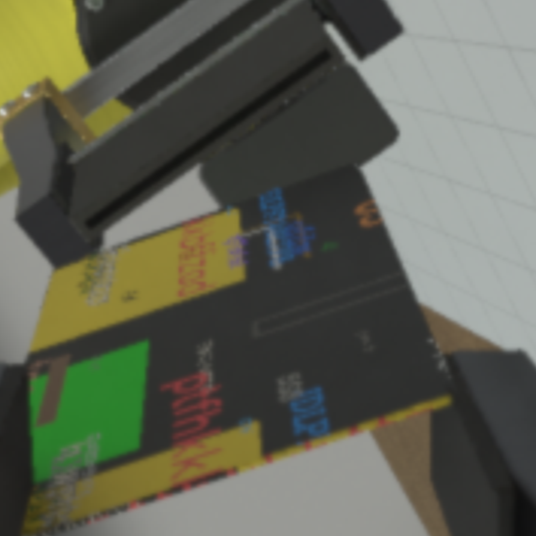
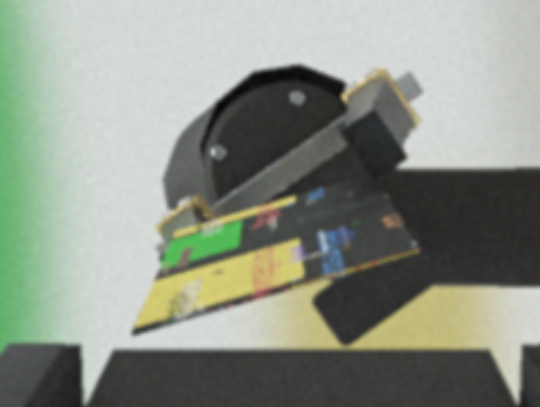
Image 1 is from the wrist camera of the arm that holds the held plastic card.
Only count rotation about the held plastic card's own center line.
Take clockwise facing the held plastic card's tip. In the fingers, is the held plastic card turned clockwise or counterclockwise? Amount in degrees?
clockwise, 18 degrees
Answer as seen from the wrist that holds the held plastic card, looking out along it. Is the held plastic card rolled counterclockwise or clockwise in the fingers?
counterclockwise
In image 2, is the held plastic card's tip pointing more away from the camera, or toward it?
toward
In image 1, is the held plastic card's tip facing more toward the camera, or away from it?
away
